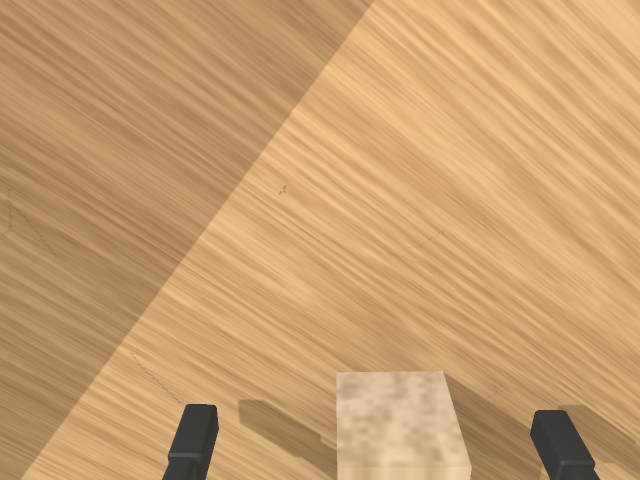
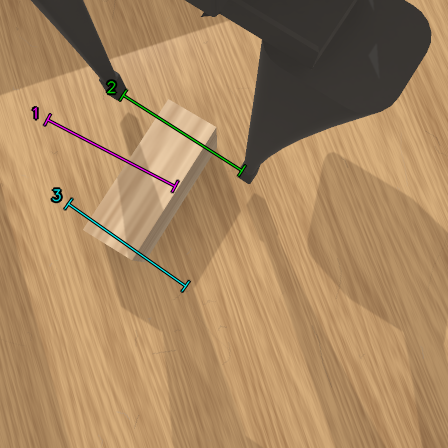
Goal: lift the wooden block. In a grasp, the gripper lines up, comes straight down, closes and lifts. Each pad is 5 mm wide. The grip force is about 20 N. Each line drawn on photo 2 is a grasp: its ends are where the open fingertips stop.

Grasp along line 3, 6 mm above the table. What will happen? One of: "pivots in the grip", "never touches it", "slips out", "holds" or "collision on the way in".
holds
